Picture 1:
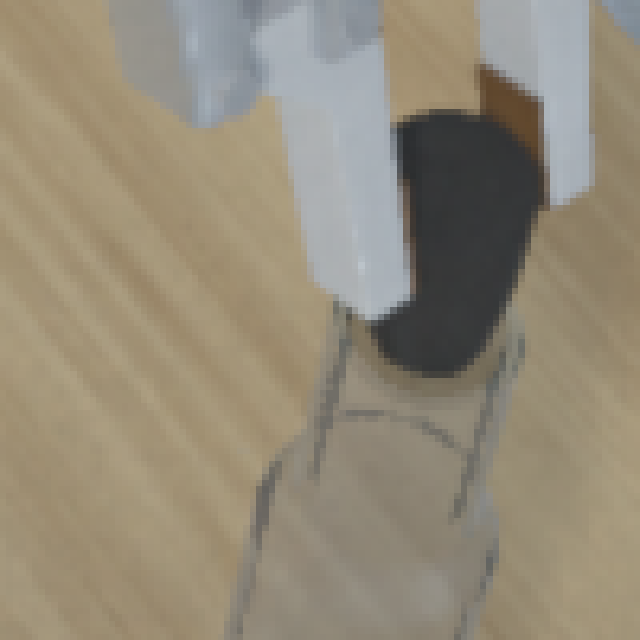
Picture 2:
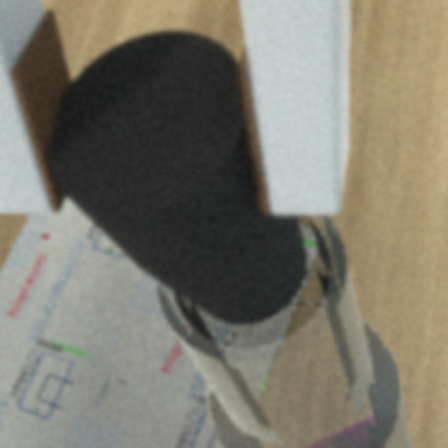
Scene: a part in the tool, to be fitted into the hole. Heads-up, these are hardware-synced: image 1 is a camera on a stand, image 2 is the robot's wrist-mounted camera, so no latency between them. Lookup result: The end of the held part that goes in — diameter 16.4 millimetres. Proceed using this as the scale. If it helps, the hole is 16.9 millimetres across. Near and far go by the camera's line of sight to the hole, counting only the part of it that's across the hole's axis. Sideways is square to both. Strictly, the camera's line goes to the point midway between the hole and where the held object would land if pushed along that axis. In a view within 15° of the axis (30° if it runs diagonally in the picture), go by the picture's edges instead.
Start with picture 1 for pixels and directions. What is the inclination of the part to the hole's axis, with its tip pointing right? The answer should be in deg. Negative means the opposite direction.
+2
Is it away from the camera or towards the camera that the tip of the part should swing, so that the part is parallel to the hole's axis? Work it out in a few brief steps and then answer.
Tip at [429, 323]
20 mm back along its center line: [446, 226]
If it were straight, that would be at [458, 212]
The difference has a component of 16.6 px towards the camera
At about 7.98 px/mm, that's 16.6 / 7.98 = 2.1 mm
Its upper end leans asin(2.1 / 20) = 6° that way, so its tip points away from the camera
So: towards
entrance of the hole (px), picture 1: [428, 328]
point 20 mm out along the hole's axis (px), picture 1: [457, 216]
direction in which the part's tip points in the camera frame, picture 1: [0.06, 0.63, 0.78]
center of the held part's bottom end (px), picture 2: [248, 267]
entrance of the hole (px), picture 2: [250, 271]
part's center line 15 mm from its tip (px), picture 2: [200, 199]
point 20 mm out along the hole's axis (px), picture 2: [208, 170]
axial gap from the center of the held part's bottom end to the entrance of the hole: 0.8 mm
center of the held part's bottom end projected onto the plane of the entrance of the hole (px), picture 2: [249, 271]
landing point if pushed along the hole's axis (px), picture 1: [427, 328]
